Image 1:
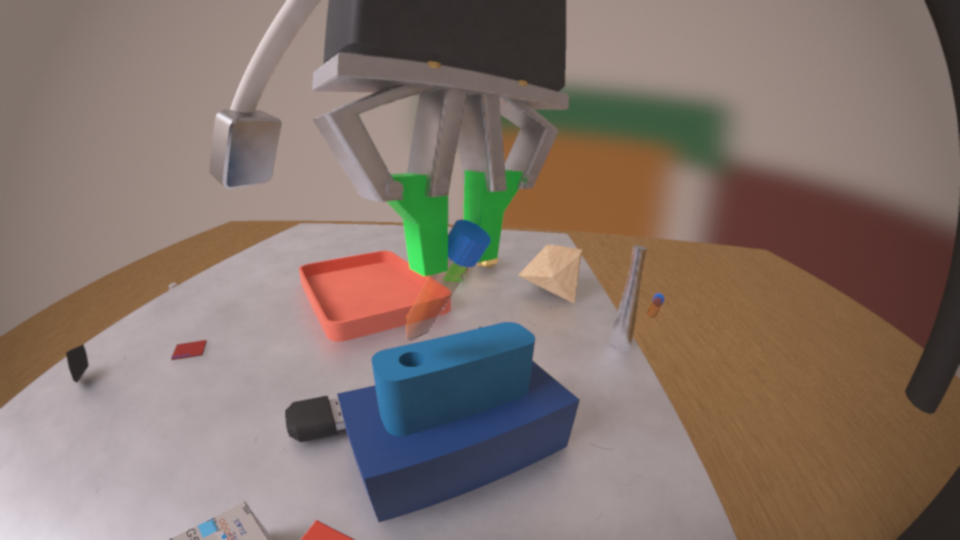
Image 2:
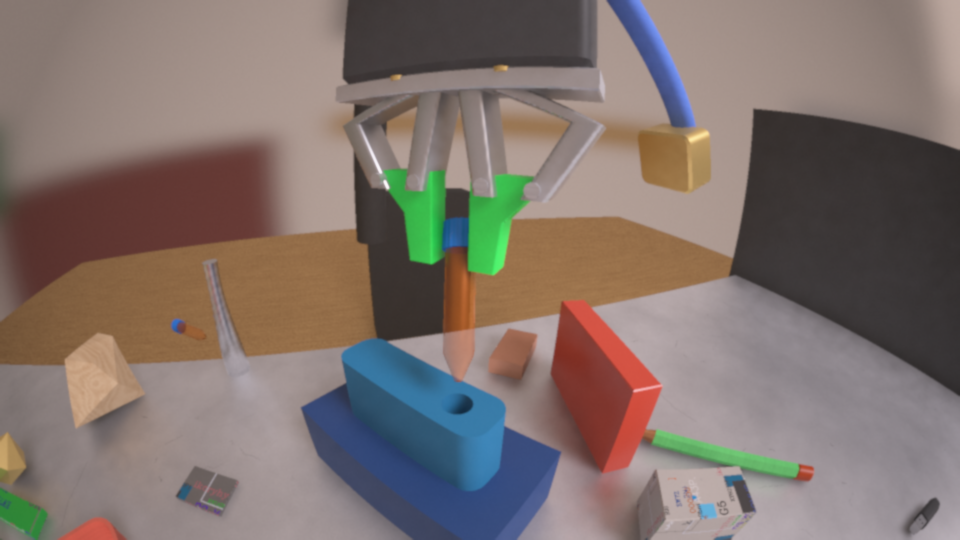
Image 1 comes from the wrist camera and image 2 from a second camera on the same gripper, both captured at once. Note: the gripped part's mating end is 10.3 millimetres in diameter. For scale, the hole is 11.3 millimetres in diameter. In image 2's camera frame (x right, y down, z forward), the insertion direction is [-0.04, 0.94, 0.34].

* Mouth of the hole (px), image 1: [411, 359]
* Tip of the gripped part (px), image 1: [409, 338]
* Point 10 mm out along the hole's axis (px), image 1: [410, 338]
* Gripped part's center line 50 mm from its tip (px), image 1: [467, 240]
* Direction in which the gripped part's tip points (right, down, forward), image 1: [-0.48, 0.73, 0.48]
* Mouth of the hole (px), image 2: [457, 403]
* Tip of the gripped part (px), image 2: [458, 381]
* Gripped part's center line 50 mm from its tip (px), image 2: [461, 233]
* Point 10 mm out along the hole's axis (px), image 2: [457, 381]
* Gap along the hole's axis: 10 mm
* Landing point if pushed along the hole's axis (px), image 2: [458, 404]
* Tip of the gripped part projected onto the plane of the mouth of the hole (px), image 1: [411, 359]
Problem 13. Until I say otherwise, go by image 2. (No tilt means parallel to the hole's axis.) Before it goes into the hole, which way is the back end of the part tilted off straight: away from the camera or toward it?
The back end is tilted 30° away from the camera.
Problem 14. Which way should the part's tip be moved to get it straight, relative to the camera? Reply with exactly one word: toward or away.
away
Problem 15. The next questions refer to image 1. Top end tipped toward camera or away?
toward
